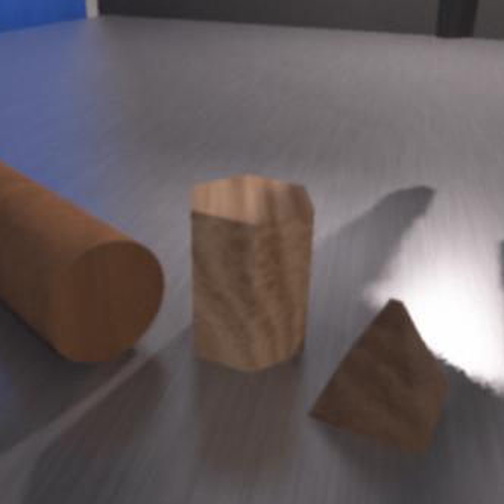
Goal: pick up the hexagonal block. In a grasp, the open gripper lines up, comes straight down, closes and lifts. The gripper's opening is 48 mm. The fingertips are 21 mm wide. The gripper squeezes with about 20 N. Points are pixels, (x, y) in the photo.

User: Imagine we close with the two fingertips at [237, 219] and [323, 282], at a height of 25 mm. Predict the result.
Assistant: It's held firmly, and lifts cleanly.
